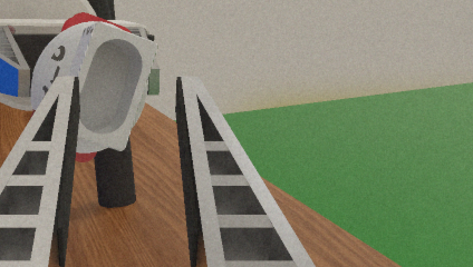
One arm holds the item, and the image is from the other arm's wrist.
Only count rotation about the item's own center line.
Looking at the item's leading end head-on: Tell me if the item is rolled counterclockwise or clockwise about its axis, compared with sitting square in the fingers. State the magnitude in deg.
clockwise, 19.6°
